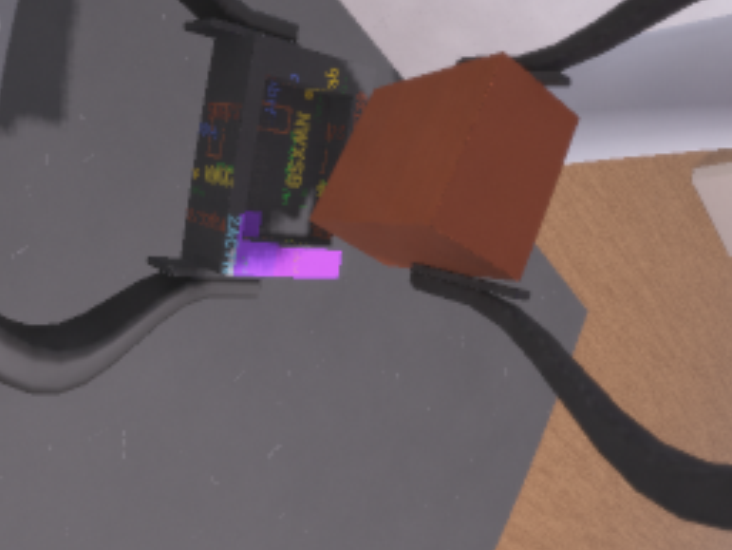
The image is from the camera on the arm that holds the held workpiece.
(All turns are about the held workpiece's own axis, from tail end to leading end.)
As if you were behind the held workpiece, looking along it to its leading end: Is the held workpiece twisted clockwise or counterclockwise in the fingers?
clockwise
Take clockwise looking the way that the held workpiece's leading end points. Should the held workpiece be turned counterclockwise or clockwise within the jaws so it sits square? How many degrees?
counterclockwise, 17.8 degrees
